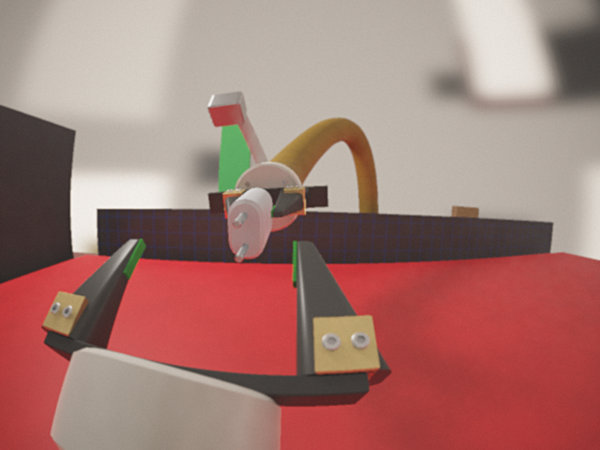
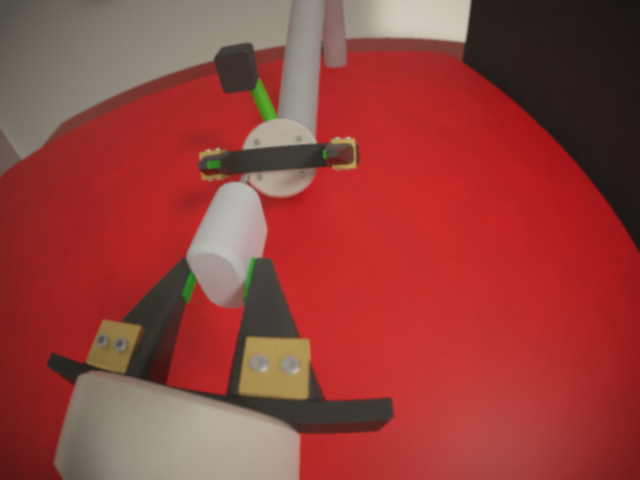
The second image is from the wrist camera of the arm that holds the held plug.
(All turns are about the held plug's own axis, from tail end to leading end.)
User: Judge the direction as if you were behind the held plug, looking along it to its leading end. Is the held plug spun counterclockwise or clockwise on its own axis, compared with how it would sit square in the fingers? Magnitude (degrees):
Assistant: Counterclockwise, 5°
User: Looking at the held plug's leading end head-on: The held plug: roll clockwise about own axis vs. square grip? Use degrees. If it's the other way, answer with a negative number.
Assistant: 5
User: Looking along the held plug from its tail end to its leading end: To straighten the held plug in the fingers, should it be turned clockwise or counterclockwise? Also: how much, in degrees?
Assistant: Clockwise, 5°
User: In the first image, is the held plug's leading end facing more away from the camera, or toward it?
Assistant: Toward
